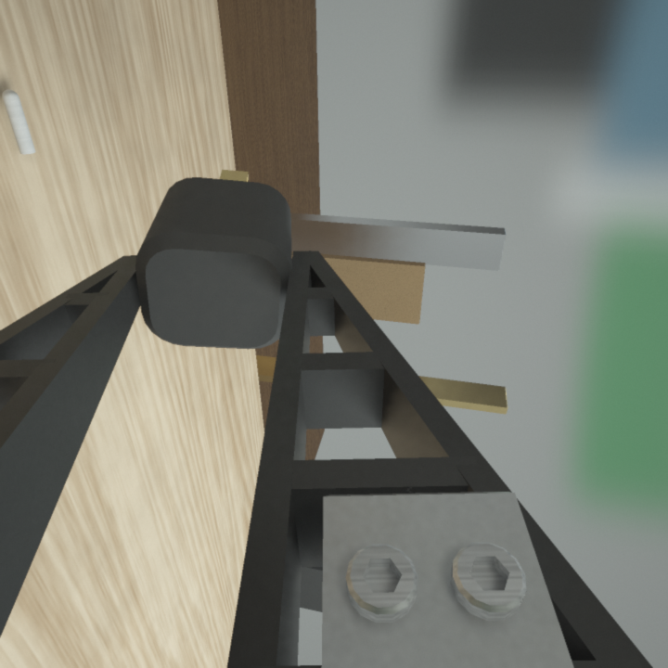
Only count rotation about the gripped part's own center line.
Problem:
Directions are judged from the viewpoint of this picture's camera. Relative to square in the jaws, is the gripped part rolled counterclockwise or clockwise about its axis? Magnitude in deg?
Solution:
8 degrees clockwise

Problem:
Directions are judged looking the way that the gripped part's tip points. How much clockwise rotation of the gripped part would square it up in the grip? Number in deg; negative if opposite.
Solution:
-8

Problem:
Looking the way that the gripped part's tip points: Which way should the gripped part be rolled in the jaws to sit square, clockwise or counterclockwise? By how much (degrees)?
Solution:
8 degrees counterclockwise
